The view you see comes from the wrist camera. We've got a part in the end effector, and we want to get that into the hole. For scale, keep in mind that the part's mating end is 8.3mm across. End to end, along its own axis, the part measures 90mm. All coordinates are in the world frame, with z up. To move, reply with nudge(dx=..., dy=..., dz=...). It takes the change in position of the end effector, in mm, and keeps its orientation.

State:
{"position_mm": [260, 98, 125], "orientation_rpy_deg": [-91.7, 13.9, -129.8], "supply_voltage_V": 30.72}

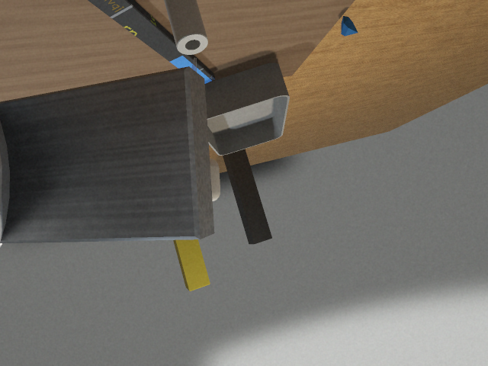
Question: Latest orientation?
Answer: [-91.7, 13.9, -129.8]

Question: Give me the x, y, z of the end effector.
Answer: [260, 98, 125]
